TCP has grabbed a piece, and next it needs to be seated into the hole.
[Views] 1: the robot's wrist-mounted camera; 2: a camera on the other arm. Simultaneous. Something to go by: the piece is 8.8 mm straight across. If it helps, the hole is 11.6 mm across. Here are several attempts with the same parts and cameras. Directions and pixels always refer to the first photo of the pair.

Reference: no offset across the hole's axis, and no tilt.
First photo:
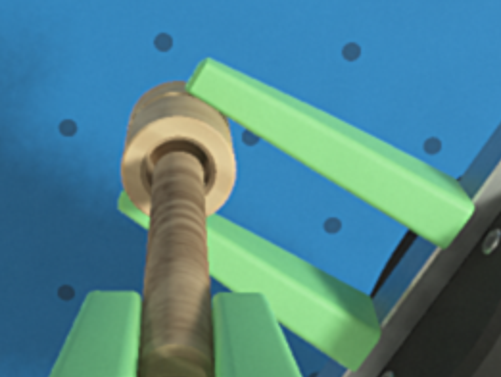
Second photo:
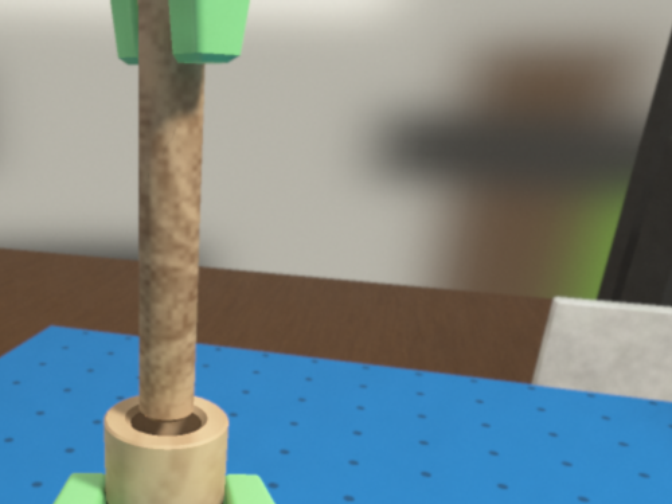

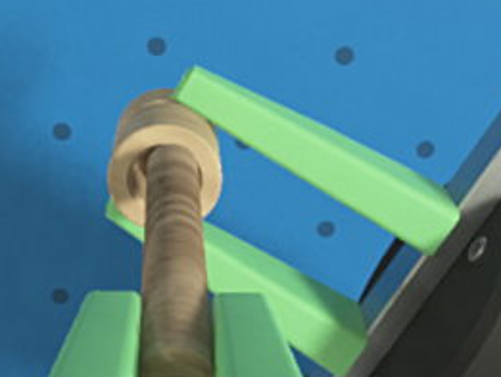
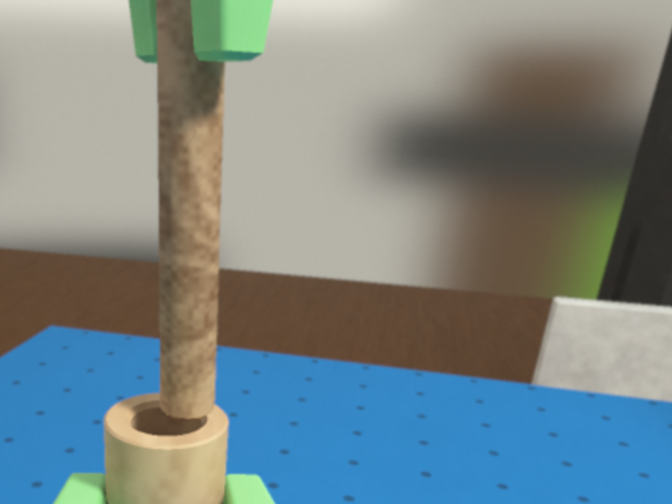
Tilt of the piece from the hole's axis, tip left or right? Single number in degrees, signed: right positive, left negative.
-1

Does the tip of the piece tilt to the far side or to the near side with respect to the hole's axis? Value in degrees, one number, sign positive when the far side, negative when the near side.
-2

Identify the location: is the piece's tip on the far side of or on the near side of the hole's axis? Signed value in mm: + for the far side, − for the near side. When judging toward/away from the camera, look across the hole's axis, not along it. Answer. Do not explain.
-3.2

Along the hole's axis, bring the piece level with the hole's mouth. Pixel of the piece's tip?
(172, 163)

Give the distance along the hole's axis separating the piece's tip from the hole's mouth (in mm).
1.0

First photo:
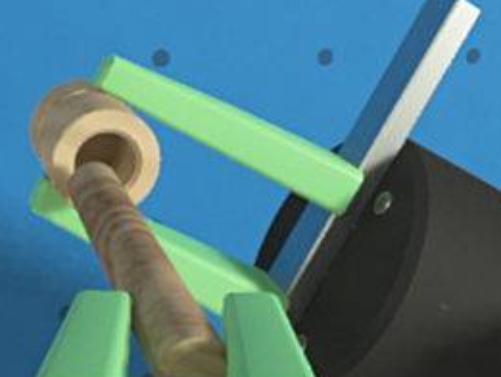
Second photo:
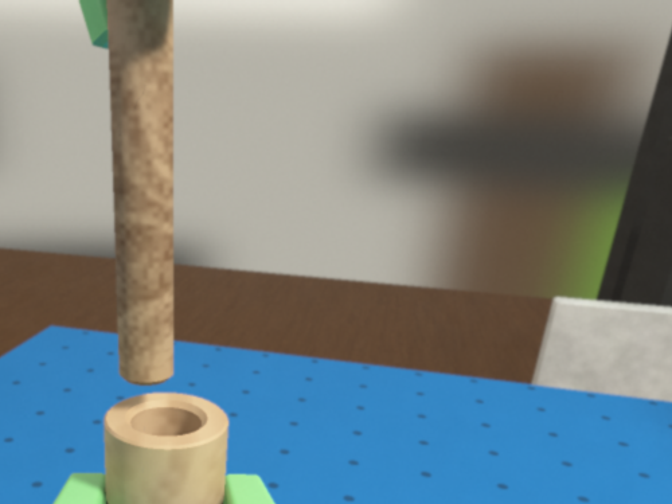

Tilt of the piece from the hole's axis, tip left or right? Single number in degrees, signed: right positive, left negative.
2

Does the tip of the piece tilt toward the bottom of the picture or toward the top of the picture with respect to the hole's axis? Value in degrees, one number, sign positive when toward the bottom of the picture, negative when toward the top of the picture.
0

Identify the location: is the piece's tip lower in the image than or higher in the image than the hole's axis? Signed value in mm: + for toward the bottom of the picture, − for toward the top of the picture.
1.5

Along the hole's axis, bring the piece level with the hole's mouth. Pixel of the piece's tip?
(85, 174)

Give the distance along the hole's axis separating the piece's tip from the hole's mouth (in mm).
5.7

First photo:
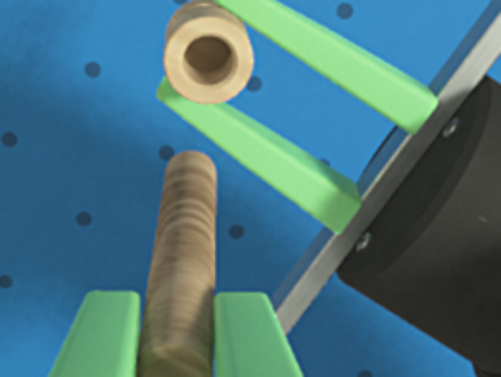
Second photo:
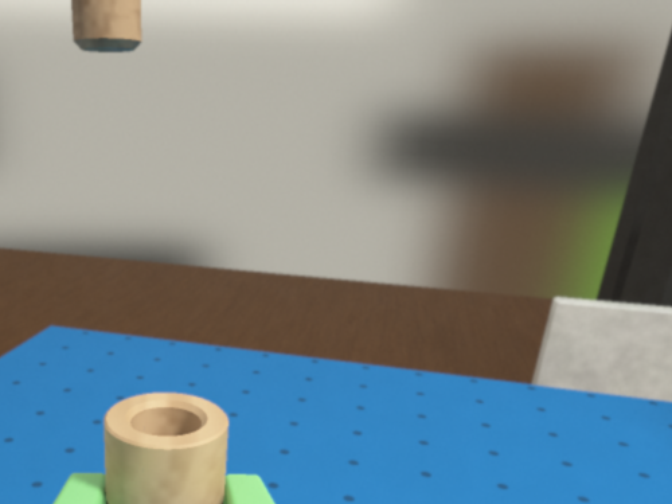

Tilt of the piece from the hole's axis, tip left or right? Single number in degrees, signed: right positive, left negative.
2

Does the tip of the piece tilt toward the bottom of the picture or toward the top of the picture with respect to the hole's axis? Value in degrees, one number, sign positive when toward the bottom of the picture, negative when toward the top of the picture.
0

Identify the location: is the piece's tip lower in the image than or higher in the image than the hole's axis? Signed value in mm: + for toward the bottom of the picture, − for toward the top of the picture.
7.1

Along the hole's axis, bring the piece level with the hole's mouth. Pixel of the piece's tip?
(188, 92)

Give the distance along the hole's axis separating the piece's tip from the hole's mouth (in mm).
52.8

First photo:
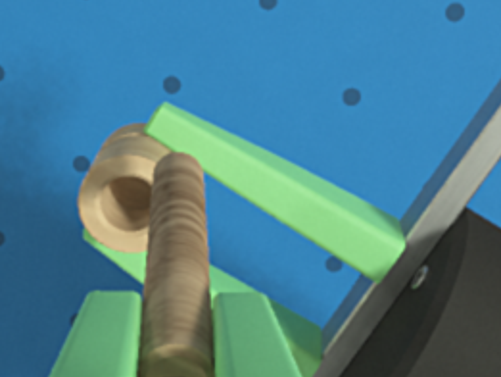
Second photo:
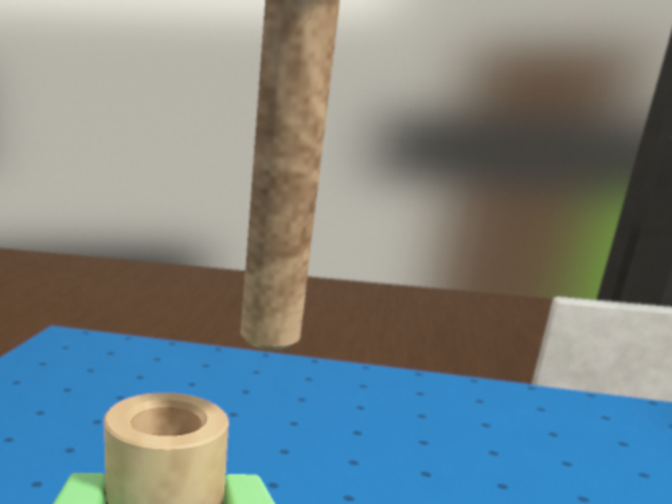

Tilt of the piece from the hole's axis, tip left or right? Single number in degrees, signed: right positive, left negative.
-4

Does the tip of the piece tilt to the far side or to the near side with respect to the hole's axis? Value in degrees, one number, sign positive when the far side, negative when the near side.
-1

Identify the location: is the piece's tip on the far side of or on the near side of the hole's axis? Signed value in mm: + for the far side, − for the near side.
-14.0

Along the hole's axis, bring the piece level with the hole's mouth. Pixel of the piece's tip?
(183, 149)

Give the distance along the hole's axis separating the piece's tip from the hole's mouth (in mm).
14.7

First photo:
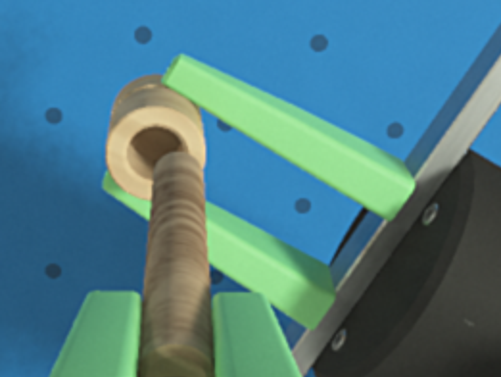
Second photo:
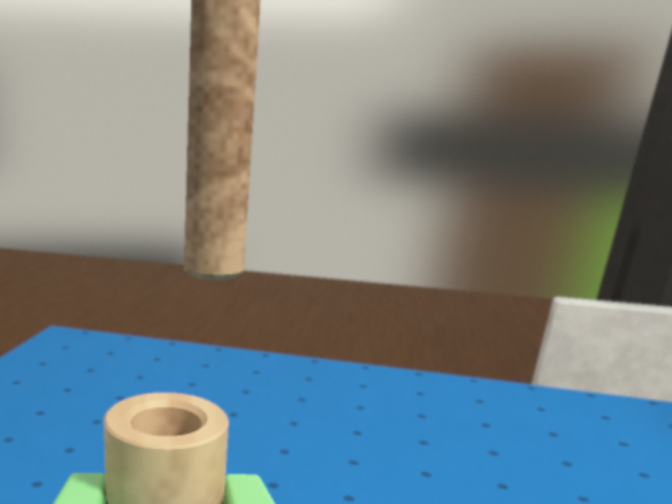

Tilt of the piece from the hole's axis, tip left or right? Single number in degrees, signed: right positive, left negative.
1

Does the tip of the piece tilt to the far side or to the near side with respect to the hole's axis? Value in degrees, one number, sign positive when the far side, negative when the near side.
1

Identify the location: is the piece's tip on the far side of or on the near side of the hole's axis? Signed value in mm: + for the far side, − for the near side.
-5.2

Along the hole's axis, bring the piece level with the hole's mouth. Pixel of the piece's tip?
(176, 130)

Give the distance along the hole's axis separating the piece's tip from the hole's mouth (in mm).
23.8
